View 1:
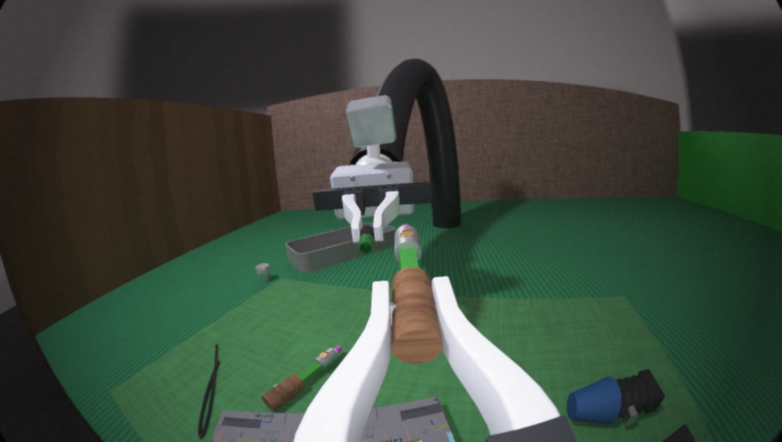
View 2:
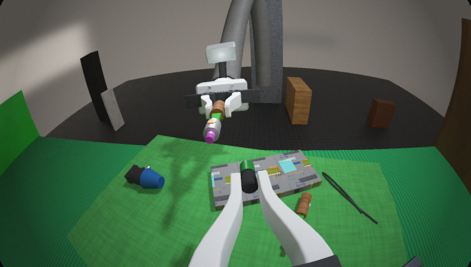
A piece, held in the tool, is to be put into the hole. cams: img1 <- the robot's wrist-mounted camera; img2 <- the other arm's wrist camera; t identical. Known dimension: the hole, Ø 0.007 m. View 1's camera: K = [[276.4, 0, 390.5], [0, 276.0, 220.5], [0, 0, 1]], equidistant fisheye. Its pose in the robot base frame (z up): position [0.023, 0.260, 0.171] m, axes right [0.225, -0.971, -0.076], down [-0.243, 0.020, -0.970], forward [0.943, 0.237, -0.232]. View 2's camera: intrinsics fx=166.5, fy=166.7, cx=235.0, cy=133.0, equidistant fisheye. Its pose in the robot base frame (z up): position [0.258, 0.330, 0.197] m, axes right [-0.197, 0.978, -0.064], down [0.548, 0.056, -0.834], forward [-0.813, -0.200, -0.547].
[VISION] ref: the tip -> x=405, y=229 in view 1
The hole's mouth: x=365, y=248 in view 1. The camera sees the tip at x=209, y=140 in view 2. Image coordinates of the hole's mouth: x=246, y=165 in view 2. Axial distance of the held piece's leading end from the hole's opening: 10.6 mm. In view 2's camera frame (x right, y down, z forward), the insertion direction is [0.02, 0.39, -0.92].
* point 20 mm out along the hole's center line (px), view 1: x=363, y=265
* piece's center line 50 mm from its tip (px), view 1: x=410, y=278
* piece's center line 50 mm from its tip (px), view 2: x=216, y=116
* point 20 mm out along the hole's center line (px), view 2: x=244, y=151
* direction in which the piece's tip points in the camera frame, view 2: [0.00, 0.42, -0.91]
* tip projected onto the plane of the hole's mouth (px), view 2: x=207, y=147
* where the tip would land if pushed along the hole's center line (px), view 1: x=404, y=221
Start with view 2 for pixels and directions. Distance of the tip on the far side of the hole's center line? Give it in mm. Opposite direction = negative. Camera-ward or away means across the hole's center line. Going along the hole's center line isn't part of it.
-13
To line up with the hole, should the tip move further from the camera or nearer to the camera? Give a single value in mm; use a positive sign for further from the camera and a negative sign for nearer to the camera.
13
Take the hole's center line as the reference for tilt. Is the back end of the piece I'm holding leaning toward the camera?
Yes.
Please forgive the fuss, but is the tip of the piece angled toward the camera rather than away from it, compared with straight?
No
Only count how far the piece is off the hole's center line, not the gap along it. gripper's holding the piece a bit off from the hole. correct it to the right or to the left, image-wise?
to the right
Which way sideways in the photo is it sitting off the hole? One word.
left
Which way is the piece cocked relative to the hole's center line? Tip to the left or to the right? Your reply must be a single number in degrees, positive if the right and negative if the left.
-1
